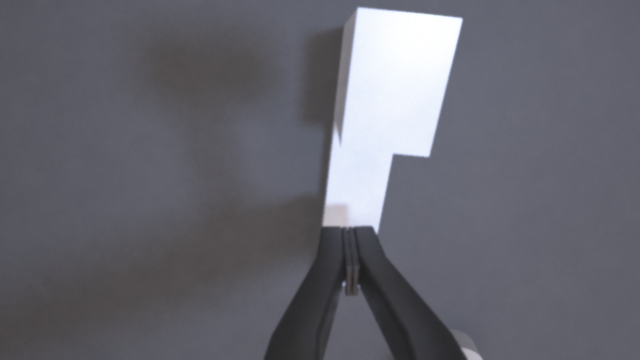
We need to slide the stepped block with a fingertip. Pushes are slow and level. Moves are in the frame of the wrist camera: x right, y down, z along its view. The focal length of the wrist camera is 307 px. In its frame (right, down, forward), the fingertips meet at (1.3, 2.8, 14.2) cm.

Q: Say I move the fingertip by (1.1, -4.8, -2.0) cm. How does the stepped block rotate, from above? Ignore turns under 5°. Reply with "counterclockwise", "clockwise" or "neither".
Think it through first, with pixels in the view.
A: The push goes from (347, 239) to (378, 128).
In the view, it goes mostly up.
The center of mass is at (367, 136). Projected to the push's height, it's at (374, 150).
The push's line passes through the center of mass.
Pushing up, through the center of mass, slides it with almost no turn.
Answer: neither
